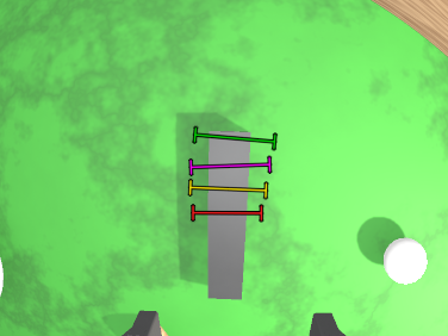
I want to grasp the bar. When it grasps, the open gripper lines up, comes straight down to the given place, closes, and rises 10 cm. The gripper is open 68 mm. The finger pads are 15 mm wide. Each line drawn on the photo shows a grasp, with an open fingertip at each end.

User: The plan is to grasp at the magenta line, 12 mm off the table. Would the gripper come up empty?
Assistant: No.
